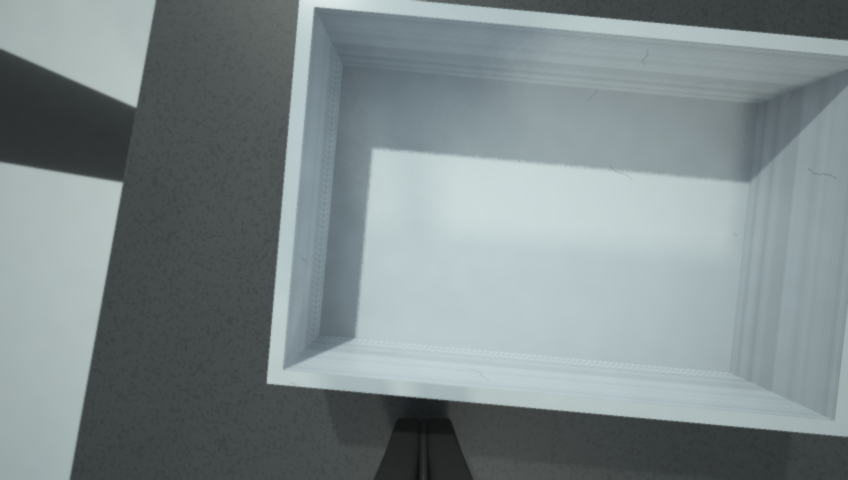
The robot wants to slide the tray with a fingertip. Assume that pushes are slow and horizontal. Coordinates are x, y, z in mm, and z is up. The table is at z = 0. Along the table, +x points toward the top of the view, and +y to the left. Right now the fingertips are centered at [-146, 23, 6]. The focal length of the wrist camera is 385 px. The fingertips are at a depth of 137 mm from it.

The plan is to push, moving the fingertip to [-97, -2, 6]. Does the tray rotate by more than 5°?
No.
